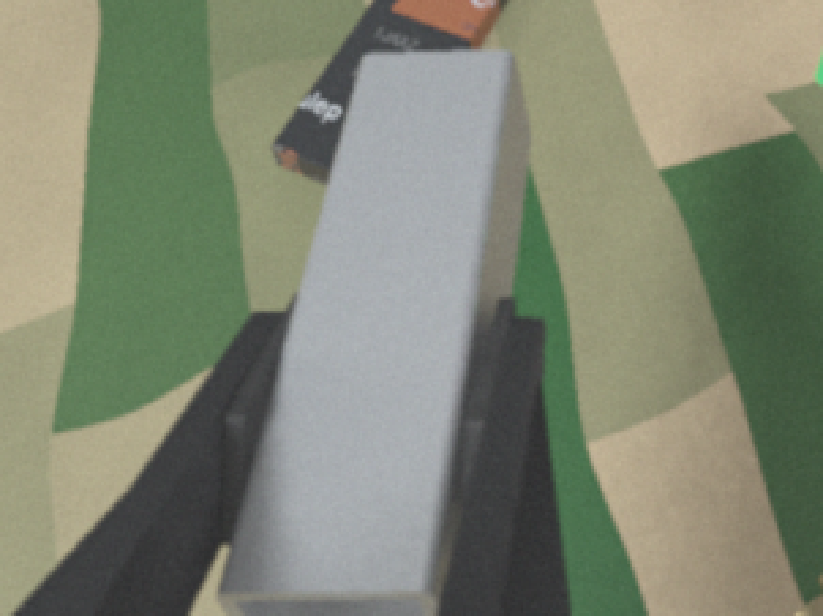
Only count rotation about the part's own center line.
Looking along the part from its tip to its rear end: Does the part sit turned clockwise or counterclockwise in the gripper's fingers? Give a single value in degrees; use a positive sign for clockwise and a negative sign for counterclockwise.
5
